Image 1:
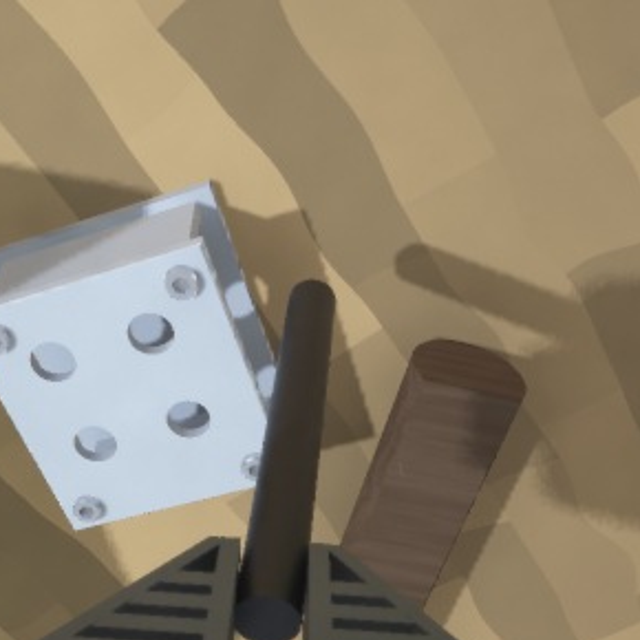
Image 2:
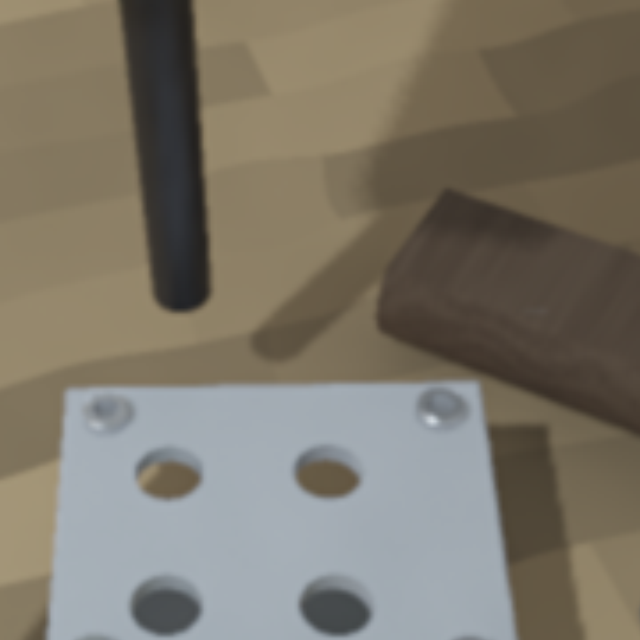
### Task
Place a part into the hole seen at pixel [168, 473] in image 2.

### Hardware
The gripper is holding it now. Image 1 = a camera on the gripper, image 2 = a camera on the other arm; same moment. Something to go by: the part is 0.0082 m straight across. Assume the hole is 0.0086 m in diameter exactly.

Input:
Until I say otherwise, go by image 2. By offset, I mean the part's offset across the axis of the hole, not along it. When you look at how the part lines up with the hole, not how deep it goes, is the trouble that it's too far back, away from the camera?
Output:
Yes

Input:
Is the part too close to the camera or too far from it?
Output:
Too far

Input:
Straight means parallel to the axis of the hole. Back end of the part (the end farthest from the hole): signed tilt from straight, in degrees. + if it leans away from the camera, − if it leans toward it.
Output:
-4.7°

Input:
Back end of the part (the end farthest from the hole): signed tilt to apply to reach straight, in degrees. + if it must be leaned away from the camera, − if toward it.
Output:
4.7°

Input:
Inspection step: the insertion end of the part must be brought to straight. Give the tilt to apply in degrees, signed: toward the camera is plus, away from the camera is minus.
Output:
4.7°

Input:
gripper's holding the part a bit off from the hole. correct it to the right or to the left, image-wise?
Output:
to the left

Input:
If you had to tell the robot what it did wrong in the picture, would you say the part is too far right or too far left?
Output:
I'd say it's too far right.

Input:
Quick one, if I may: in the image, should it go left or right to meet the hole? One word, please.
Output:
left

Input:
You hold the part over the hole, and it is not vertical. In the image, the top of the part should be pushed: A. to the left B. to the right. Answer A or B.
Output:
B

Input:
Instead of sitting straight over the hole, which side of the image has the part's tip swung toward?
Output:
Right

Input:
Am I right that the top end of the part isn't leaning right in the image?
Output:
Yes
